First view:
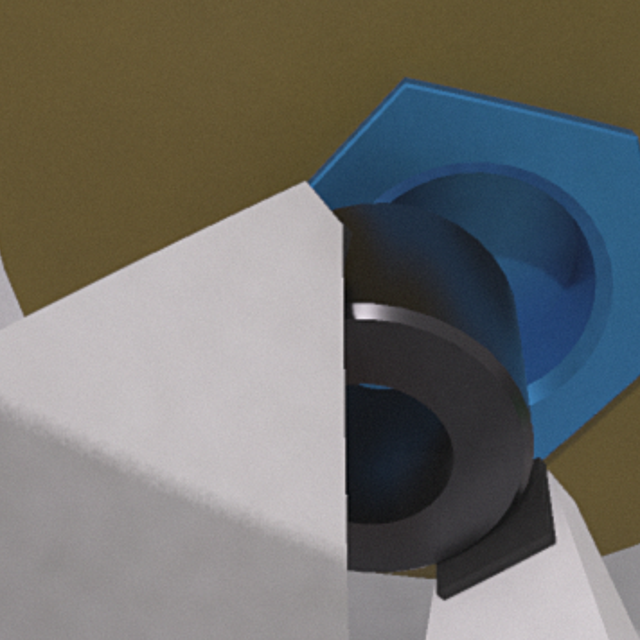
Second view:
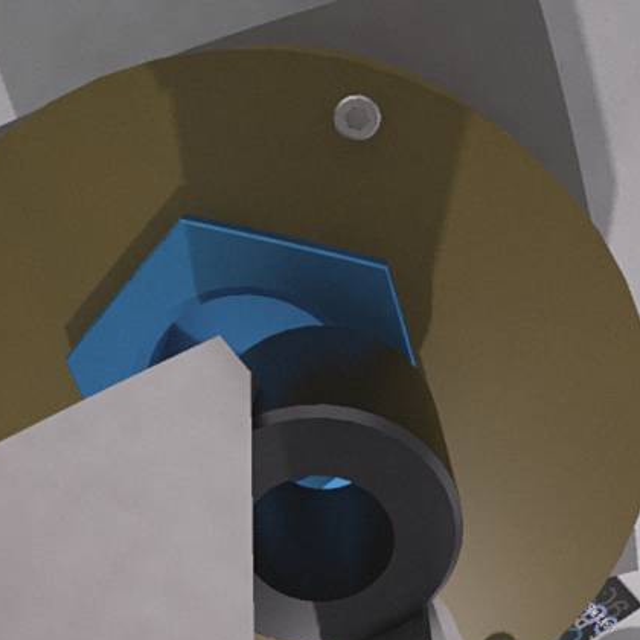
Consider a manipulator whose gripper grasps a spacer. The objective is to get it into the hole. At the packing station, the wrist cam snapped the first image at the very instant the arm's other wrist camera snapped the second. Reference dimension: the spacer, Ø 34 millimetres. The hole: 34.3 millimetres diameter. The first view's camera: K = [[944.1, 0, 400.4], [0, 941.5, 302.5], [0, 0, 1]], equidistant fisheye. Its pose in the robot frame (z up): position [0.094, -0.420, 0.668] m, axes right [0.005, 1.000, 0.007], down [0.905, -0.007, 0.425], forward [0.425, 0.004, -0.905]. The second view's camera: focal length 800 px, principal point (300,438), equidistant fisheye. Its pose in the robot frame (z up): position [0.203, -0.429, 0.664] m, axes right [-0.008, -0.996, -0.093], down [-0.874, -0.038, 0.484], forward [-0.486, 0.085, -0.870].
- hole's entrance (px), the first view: (473,298)
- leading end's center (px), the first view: (381,329)
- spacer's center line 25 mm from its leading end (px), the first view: (367,446)
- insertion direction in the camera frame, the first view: [-0.01, -0.43, 0.91]
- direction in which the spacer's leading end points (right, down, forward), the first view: [0.04, -0.46, 0.89]
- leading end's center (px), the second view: (322,436)
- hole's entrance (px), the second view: (248,402)
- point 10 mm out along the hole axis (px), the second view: (238,433)
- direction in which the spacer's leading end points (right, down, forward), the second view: [0.04, -0.46, 0.89]
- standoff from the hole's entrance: 9.5 mm
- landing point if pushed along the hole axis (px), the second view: (326,406)
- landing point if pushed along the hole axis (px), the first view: (382,297)

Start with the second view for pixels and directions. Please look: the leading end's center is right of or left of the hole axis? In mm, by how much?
right, 12.0 mm

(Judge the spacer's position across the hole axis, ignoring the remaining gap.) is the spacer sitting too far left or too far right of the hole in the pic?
too far right

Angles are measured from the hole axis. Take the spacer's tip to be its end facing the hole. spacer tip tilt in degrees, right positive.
-2

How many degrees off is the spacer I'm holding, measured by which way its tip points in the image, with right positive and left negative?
-2°

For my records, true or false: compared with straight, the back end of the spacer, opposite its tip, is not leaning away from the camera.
True
